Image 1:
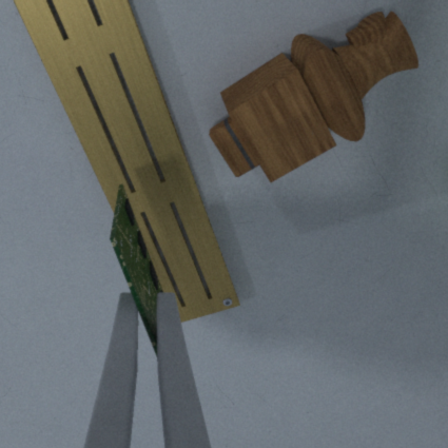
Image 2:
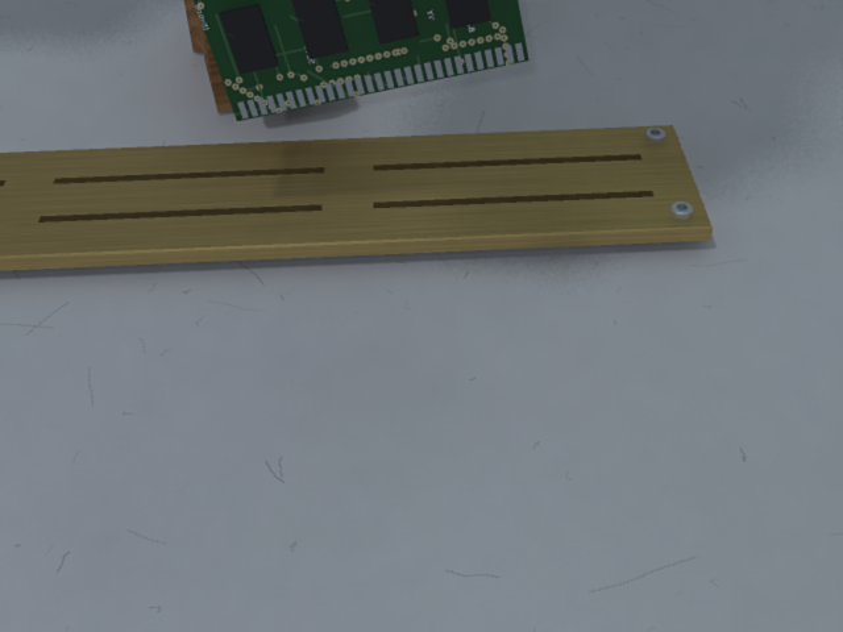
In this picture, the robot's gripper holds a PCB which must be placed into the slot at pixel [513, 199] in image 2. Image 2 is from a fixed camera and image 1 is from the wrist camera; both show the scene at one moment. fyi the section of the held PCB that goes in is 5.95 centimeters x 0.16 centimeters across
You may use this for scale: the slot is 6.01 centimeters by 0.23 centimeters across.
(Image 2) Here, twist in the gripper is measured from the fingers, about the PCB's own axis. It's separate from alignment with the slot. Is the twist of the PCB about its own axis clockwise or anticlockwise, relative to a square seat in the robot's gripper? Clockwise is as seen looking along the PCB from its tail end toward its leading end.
anticlockwise

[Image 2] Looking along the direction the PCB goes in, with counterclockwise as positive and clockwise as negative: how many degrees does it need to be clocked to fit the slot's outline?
2°

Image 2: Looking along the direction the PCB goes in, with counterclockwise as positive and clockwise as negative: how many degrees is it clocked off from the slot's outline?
-2°

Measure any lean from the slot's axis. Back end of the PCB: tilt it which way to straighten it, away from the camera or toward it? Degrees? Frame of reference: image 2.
Toward the camera, 5°

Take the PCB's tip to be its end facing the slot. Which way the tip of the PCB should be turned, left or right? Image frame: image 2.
It should be turned to the left.

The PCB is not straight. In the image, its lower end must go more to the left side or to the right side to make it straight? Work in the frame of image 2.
left
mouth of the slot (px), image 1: [164, 262]
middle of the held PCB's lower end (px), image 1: [145, 248]
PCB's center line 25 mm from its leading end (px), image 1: [145, 271]
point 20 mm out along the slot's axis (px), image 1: [165, 286]
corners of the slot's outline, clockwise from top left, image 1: [140, 213], [144, 211], [185, 305], [181, 306]
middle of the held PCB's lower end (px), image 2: [380, 90]
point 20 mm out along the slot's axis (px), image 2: [515, 117]
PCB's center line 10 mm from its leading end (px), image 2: [368, 43]
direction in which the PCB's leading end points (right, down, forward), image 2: [0.22, 0.78, 0.58]
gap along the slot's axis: 2.73 cm
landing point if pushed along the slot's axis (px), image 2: [387, 203]
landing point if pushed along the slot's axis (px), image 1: [145, 217]

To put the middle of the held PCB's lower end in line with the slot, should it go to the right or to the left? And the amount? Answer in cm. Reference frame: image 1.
0.87 cm right

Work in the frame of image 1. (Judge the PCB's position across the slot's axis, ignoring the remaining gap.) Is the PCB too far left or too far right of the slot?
left
